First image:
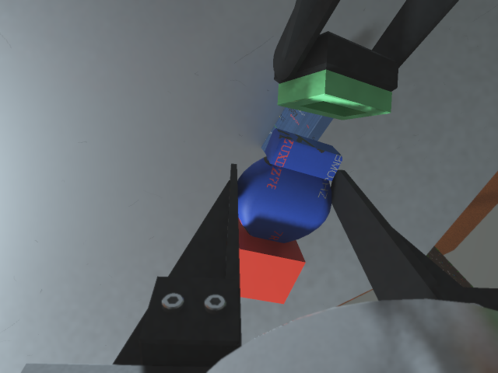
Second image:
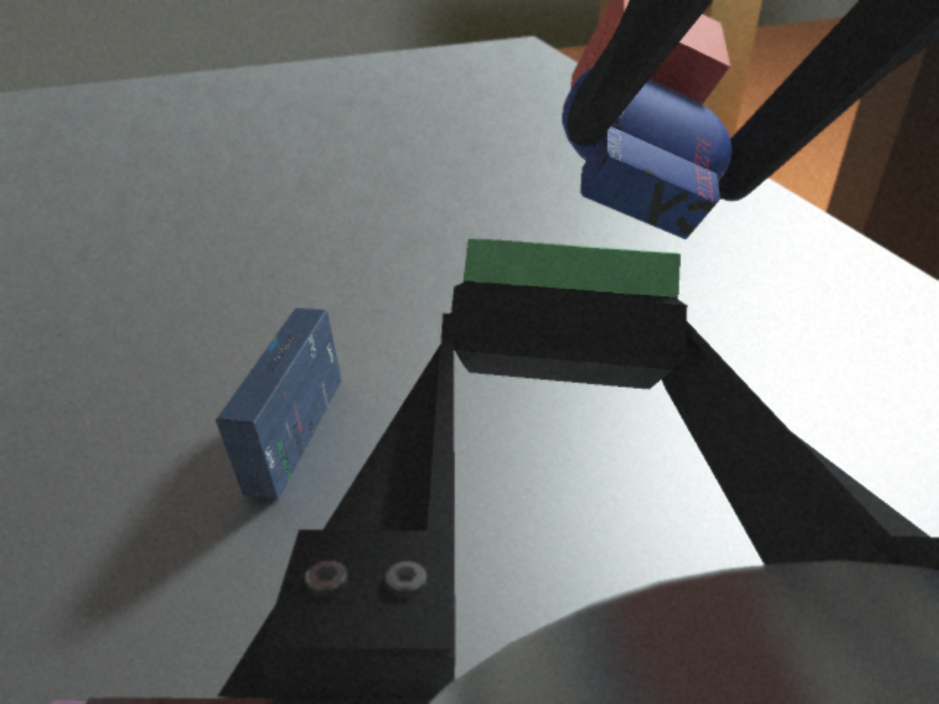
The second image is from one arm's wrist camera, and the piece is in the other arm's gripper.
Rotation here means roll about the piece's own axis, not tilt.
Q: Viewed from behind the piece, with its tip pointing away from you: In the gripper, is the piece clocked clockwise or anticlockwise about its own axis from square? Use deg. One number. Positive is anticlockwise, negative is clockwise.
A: -6
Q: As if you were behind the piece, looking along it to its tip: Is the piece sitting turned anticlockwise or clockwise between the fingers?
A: clockwise
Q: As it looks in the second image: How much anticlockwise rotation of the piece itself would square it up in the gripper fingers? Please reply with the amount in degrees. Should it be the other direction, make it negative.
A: -6
